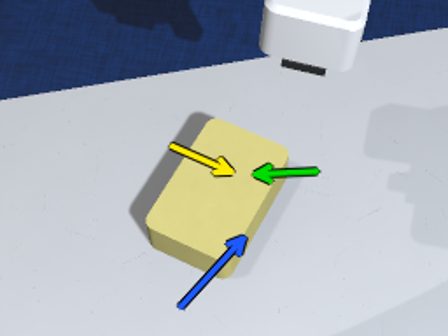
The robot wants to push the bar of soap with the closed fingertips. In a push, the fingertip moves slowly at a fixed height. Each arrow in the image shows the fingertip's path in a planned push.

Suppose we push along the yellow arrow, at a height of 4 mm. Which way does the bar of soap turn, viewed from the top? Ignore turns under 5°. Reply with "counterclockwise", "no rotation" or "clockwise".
clockwise
